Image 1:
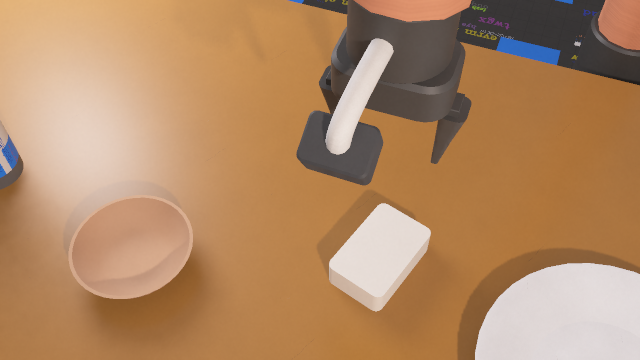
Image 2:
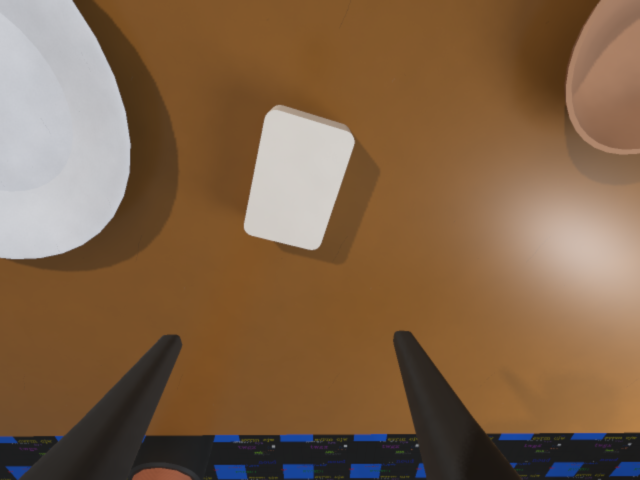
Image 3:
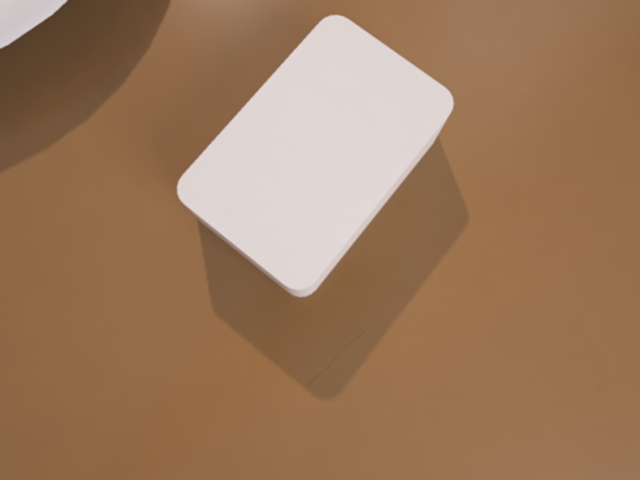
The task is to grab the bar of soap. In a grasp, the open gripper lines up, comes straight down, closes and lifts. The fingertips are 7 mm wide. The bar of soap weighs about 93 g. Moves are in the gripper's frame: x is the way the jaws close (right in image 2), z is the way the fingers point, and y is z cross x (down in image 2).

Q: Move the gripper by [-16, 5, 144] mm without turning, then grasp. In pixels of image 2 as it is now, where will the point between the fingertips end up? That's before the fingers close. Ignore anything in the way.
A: [280, 190]

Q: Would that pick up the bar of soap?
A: No.

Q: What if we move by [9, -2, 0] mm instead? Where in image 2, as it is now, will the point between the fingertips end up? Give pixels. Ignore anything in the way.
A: [317, 333]

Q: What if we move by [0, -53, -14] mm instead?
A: [263, 187]
